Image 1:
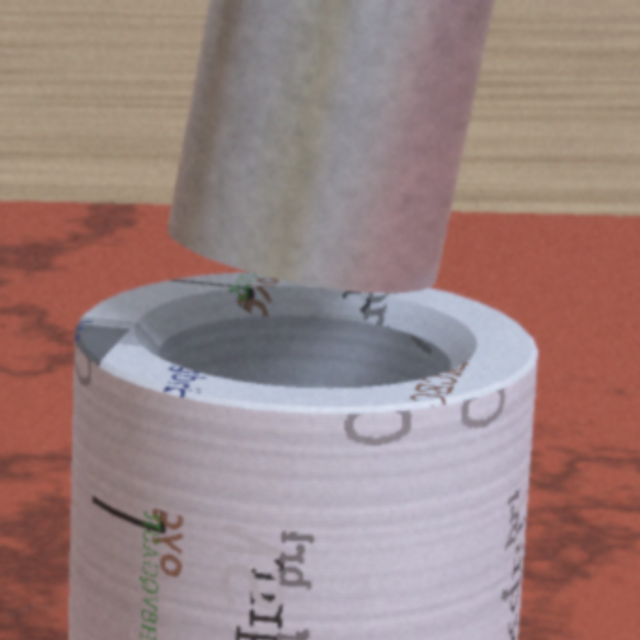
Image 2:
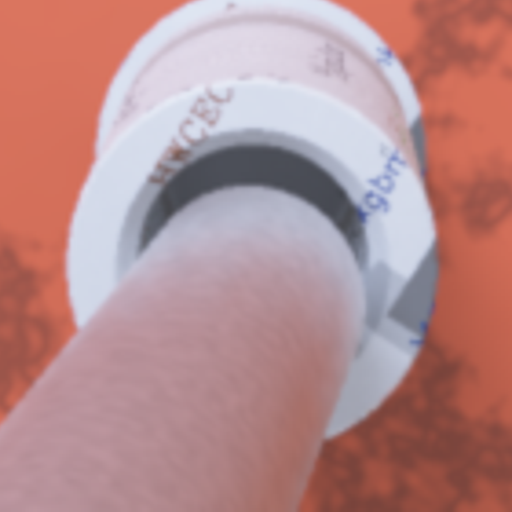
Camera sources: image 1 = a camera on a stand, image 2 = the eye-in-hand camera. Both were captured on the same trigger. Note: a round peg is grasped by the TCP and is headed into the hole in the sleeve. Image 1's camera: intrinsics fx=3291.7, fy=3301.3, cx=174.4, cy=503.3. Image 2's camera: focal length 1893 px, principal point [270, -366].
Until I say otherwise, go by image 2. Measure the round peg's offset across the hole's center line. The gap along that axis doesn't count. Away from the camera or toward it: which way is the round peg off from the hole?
away
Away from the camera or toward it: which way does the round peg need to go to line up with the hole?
toward
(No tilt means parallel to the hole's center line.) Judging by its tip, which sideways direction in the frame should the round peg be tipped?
Left
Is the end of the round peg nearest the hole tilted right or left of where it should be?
right
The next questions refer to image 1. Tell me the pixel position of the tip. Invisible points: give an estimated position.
[301, 253]
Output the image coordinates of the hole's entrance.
[305, 334]
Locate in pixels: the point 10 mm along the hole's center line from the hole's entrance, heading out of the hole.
[311, 215]
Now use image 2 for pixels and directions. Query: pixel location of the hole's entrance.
[252, 267]
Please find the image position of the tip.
[252, 300]
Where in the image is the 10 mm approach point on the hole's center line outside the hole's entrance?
[250, 298]
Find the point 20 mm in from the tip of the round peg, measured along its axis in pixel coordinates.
[211, 372]
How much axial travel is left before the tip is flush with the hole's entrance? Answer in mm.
6.5 mm
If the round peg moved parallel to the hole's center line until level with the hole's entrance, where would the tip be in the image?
[254, 280]
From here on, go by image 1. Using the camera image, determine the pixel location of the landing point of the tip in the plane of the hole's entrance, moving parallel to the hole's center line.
[298, 330]
